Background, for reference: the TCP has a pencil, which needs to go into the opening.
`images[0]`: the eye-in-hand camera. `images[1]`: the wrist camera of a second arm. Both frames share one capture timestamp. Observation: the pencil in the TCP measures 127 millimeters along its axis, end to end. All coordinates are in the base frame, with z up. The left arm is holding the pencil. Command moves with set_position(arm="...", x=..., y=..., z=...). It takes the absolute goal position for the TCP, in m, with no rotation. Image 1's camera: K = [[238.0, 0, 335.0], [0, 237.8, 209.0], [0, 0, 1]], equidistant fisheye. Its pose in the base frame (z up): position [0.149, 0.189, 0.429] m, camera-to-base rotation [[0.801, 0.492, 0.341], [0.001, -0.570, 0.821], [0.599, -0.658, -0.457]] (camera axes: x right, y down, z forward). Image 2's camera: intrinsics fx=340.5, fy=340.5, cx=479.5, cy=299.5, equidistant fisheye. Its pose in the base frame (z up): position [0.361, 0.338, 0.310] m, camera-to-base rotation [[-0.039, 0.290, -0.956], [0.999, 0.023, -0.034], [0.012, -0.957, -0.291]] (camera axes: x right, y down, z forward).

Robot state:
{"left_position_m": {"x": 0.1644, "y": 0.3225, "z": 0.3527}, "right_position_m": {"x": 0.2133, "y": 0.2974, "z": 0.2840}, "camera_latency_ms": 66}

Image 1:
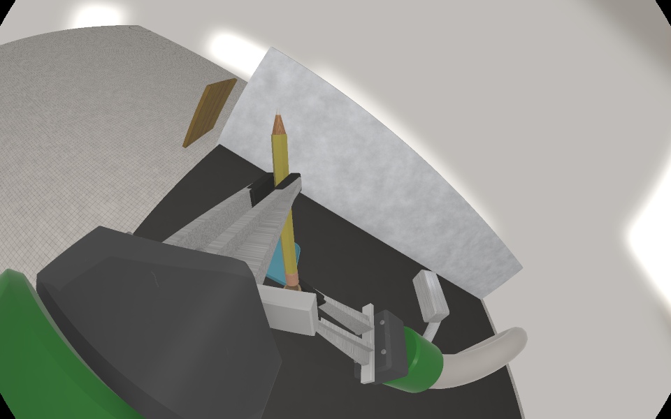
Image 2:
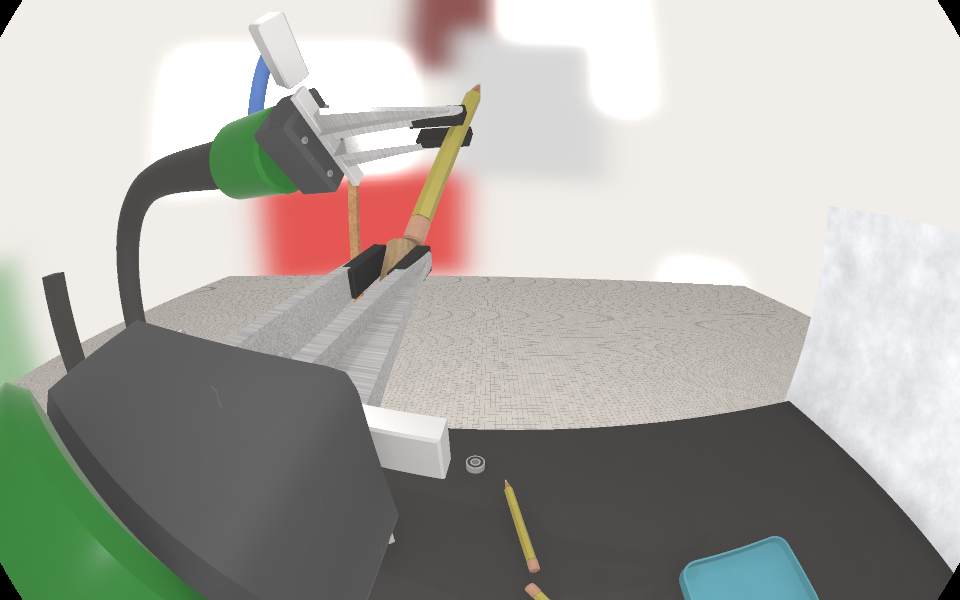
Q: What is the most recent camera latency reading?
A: 66 ms

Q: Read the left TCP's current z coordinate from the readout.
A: 0.3527 m
